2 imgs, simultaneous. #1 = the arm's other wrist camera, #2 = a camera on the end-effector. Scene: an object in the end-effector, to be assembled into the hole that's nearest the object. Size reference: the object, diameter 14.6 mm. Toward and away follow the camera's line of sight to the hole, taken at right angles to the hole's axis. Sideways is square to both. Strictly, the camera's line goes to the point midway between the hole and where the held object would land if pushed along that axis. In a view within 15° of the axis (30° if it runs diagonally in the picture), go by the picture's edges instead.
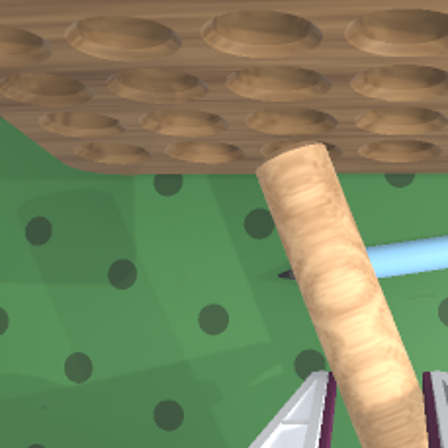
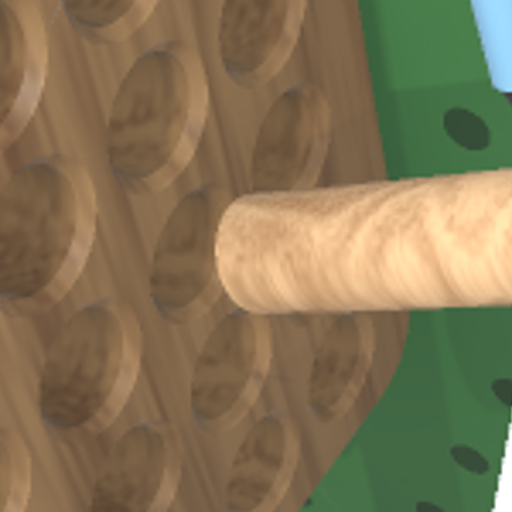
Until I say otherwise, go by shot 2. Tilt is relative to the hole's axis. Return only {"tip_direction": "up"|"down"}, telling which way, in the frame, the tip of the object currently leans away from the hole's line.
{"tip_direction": "down"}
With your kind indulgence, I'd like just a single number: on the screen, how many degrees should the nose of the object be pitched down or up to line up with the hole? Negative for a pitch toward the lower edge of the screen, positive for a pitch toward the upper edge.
+16.4°
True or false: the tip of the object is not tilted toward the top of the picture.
True
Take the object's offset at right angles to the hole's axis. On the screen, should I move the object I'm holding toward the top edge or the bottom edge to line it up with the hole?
bottom
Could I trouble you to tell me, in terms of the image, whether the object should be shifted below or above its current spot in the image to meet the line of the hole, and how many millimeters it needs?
Below, 2.2 mm
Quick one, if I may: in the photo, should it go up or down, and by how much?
Down, 2.2 mm
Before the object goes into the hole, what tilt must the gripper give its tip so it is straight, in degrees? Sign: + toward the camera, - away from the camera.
+14.8°
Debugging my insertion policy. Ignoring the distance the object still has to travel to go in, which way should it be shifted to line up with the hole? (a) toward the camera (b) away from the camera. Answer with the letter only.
a
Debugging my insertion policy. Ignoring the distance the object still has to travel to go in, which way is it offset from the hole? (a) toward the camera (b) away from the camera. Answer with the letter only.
b
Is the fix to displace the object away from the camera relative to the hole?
No
